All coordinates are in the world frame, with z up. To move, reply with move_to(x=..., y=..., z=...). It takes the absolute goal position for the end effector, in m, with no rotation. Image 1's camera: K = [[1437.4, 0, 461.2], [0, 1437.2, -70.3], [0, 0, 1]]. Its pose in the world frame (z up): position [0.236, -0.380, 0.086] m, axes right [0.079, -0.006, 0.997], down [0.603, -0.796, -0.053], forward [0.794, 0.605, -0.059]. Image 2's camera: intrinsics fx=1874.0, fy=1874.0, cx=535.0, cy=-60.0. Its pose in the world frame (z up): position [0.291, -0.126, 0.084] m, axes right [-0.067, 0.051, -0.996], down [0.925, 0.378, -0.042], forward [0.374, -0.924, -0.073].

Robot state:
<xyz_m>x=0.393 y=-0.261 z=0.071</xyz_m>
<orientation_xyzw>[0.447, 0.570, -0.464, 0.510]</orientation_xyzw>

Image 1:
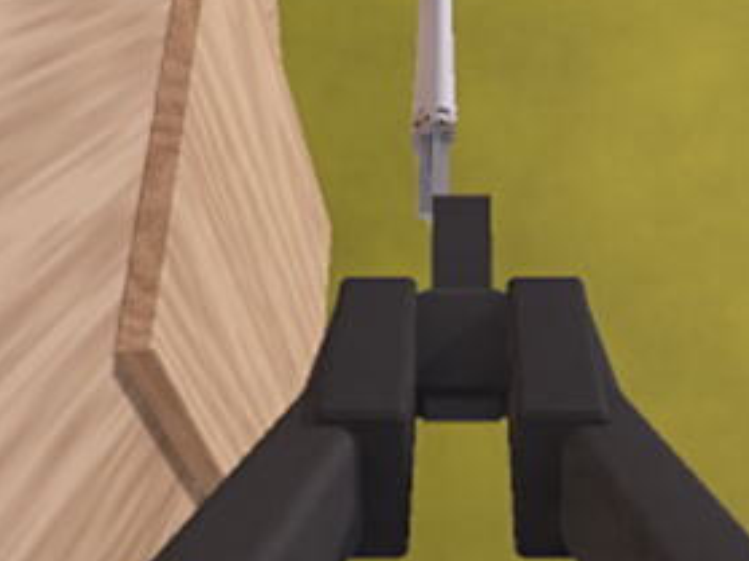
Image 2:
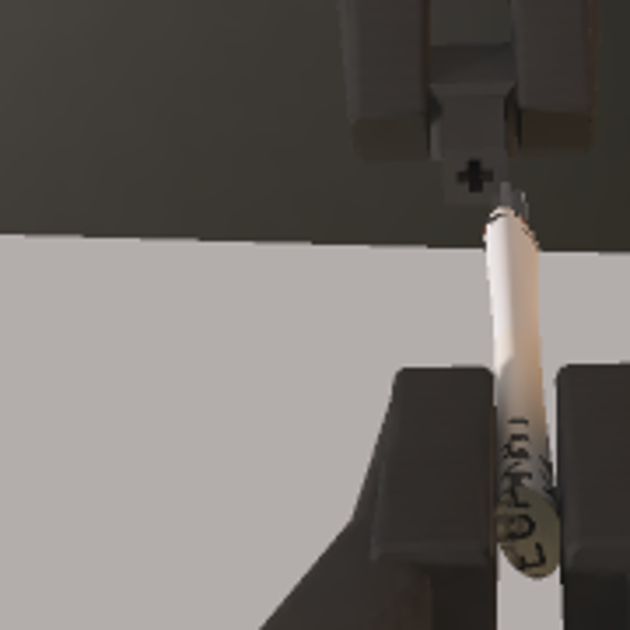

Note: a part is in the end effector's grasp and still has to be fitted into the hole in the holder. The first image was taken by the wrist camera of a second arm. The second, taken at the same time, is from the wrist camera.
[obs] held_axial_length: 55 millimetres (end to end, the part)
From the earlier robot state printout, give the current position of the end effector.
x=0.393 y=-0.261 z=0.071
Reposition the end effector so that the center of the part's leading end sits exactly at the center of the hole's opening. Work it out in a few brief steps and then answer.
Now at x=0.393 y=-0.261 z=0.071
Move by x=-0.002 y=0.000 z=0.004
x: 0.393 - 0.002 = 0.391
y: -0.261 + 0.000 = -0.261
z: 0.071 + 0.004 = 0.075
Answer: move_to(x=0.391, y=-0.261, z=0.075)
